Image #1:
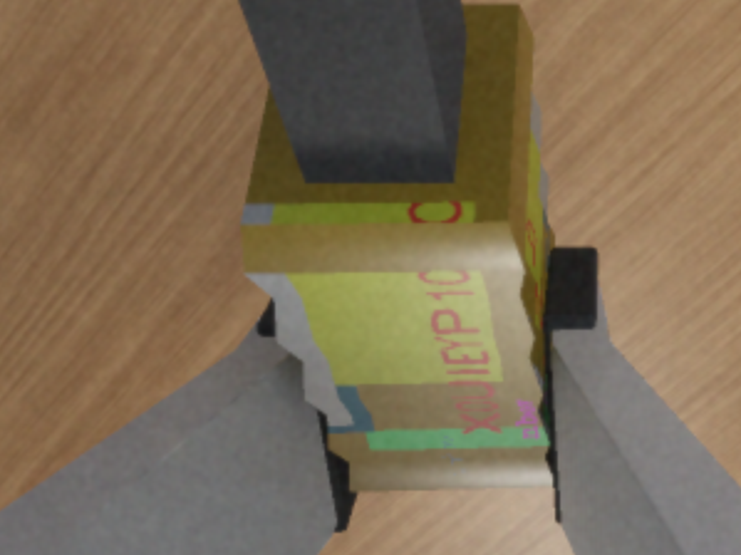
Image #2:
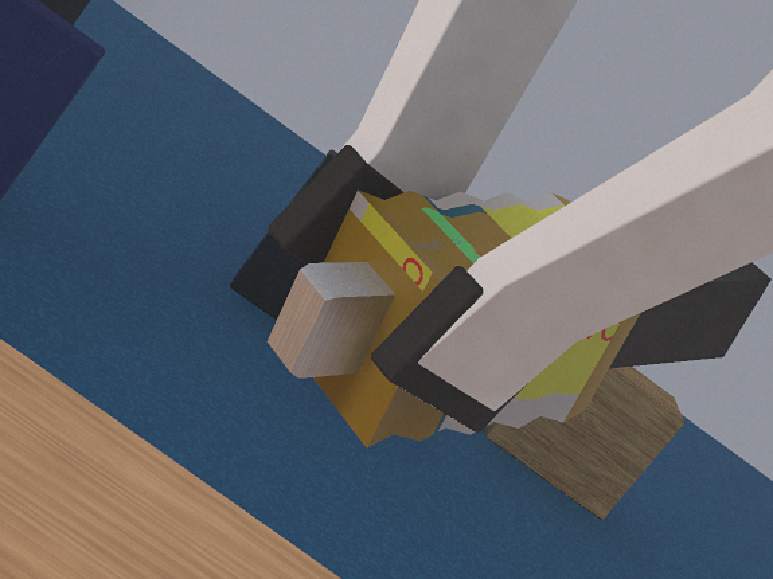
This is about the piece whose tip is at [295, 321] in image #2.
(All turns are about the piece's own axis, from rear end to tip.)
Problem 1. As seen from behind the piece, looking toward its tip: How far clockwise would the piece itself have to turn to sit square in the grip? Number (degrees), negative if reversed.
0
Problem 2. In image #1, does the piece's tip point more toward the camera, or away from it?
Away
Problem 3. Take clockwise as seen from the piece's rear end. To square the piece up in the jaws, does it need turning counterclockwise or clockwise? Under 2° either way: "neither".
neither
